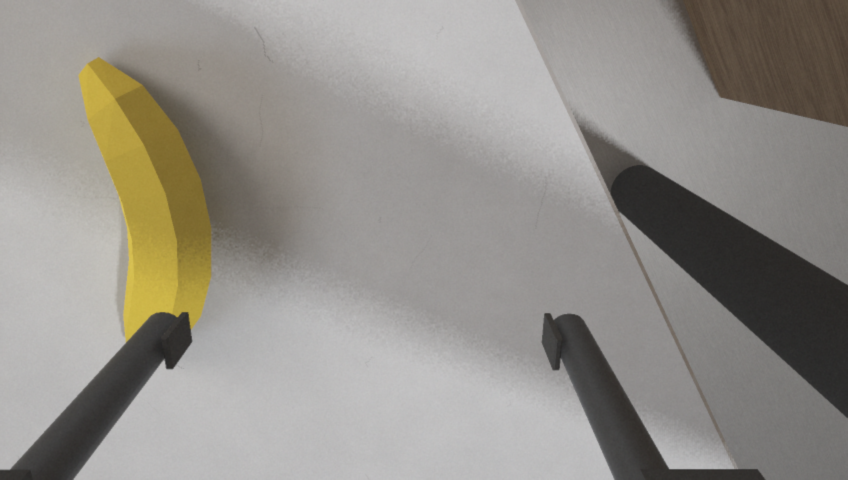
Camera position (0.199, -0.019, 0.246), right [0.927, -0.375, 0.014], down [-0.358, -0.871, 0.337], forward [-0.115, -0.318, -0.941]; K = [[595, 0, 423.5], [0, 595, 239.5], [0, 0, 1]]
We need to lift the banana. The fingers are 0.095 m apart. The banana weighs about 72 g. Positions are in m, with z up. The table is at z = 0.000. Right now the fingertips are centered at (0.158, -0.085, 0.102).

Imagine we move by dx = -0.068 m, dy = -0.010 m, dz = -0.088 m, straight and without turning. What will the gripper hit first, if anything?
The banana
